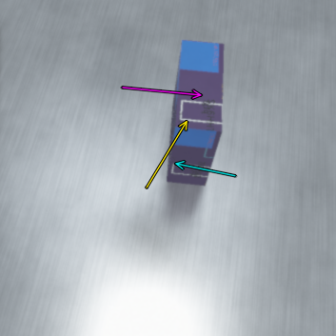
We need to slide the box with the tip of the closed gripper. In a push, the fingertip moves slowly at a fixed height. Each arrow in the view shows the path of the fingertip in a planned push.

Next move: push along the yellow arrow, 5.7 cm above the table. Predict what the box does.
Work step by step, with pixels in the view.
The push goes from (146, 187) to (186, 121).
In the view, it goes mostly up.
The center of mass is at (194, 115). Projected to the push's height, it's at (196, 105).
The push's line passes through the center of mass.
Pushing up, through the center of mass, slides it with almost no turn.
Answer: It slides along with almost no turn.
